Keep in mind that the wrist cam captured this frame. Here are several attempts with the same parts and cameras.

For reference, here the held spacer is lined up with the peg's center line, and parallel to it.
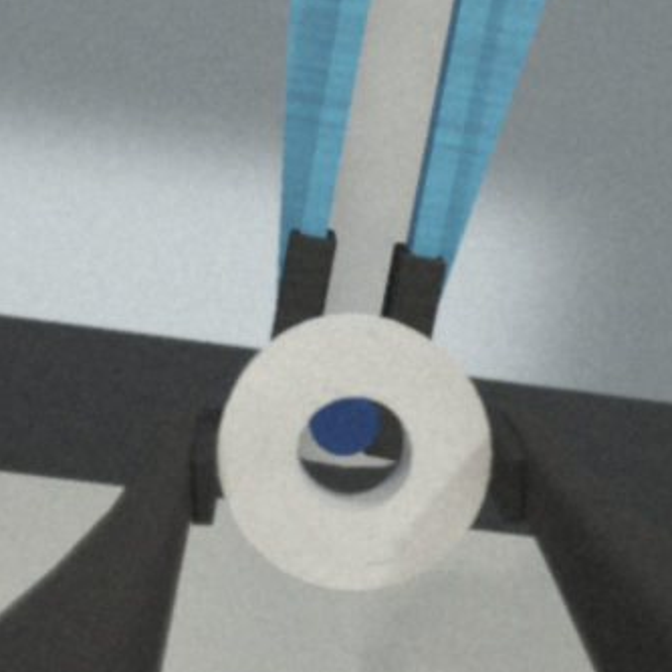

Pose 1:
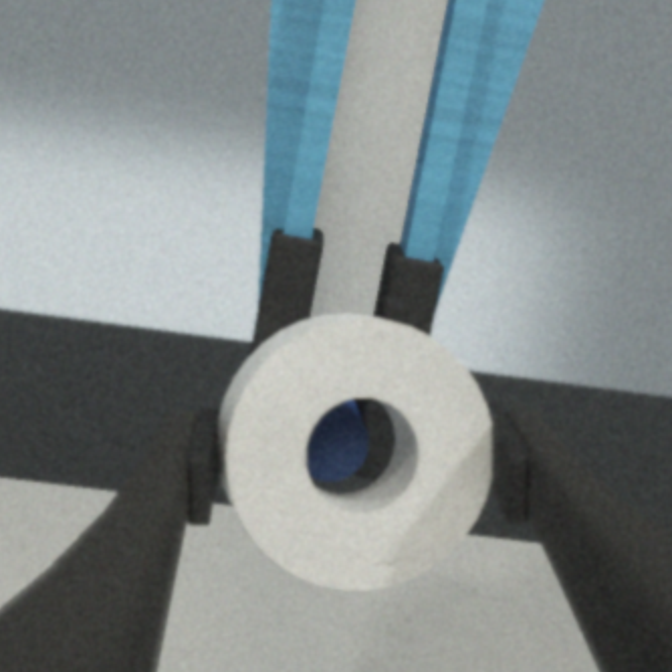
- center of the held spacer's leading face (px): (342, 440)
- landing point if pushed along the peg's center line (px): (342, 437)
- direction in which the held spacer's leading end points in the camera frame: [-0.17, -0.04, 0.98]

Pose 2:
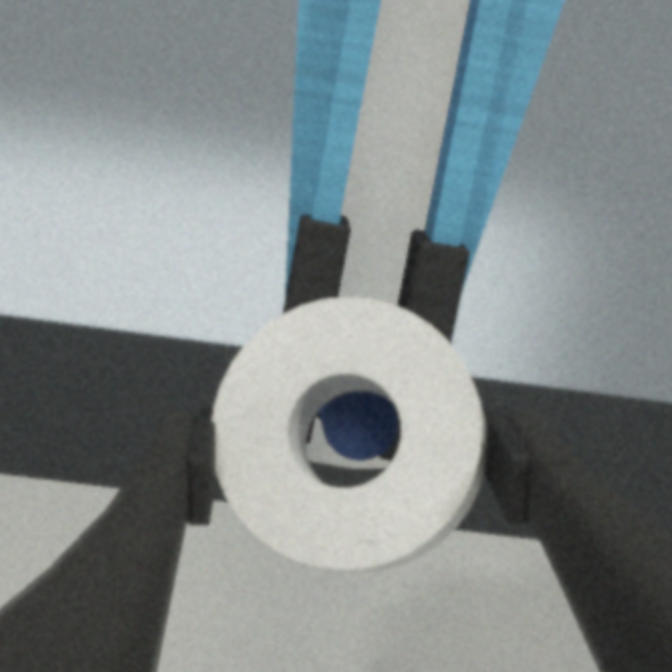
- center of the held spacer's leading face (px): (359, 443)
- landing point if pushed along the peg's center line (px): (357, 438)
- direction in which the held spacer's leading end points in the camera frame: [0.17, 0.23, 0.96]

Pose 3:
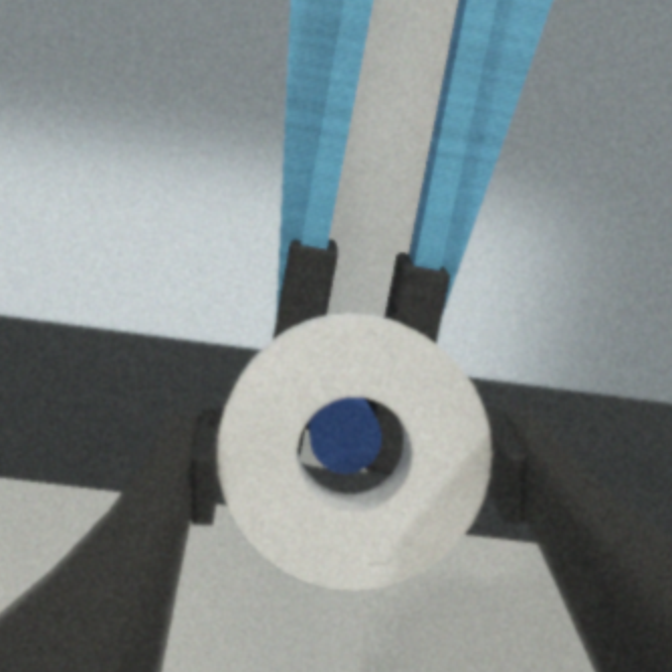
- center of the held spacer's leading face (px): (350, 440)
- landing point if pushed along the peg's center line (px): (345, 425)
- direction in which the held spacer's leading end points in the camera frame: [-0.02, -0.02, 1.00]
